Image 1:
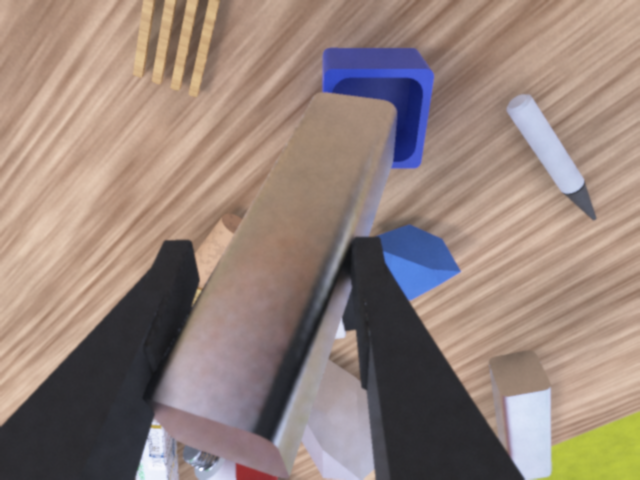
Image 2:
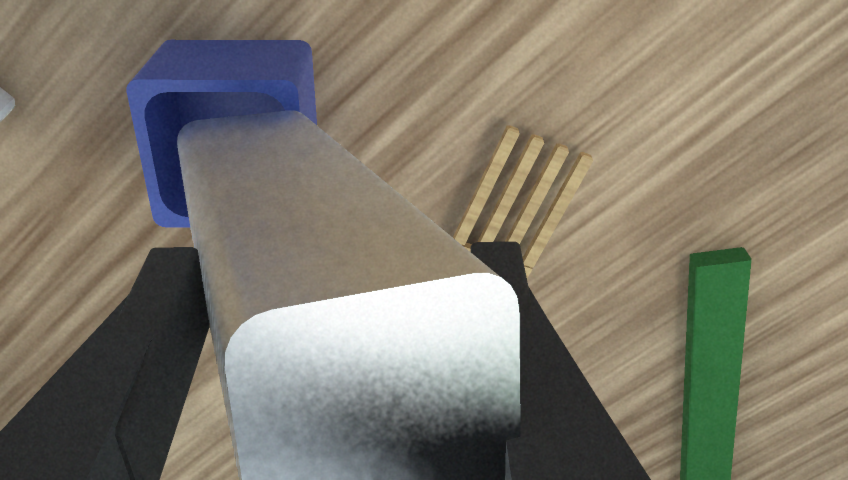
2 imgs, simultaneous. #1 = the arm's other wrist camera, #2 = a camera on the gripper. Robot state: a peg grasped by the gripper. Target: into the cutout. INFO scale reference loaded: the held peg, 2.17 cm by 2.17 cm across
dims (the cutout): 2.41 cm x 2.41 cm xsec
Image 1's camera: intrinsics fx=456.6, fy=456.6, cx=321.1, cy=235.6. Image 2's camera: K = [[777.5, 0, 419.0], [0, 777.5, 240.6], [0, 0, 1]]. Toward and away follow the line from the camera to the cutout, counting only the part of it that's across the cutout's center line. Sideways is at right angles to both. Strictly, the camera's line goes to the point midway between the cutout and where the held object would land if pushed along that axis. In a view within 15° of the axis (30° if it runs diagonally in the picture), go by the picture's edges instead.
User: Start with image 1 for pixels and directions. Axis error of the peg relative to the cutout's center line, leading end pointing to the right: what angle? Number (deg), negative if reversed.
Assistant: 21
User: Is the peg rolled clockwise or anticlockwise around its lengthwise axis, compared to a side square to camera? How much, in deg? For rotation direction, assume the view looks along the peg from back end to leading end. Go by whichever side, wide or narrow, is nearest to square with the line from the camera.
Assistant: Anticlockwise, 19 degrees
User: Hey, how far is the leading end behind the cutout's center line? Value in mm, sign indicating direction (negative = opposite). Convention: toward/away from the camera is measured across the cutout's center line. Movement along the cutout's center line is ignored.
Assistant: -1.9
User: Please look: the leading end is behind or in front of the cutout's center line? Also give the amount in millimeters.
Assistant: In front, 1.9 mm
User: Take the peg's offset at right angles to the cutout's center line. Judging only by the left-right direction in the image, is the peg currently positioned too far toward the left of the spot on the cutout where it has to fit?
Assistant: Yes
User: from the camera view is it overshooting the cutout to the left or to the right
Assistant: to the left
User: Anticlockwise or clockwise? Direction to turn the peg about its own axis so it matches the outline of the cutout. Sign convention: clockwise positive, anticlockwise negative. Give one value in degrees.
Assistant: 1
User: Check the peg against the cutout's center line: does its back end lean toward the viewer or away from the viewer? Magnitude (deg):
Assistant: Away, 9 degrees
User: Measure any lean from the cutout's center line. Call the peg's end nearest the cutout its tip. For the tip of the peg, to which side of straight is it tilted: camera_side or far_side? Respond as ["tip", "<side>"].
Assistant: ["tip", "camera_side"]
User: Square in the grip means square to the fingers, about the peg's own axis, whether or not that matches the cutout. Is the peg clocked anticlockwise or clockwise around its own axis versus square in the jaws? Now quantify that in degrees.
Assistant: Anticlockwise, 2 degrees
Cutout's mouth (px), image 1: (375, 122)
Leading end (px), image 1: (353, 133)
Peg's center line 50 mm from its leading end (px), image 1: (284, 288)
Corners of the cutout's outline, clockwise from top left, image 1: (332, 77), (425, 77), (413, 162), (330, 162)
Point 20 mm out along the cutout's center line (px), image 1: (384, 155)
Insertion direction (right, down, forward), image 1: [-0.01, -0.59, 0.81]
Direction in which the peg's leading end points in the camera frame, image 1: [0.30, -0.73, 0.61]
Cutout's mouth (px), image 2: (221, 157)
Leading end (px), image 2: (252, 180)
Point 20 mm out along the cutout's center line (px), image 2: (194, 216)
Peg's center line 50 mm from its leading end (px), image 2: (310, 287)
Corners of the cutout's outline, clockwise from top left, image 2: (139, 92), (285, 92), (296, 217), (164, 217)
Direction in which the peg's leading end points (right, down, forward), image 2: [-0.32, -0.30, 0.90]
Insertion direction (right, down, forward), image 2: [-0.01, -0.53, 0.85]
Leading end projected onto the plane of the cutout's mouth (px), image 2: (260, 159)
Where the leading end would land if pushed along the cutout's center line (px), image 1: (351, 121)
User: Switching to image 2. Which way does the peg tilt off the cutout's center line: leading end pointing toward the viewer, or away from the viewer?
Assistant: Away
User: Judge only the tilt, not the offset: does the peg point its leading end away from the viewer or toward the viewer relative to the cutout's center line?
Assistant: Away
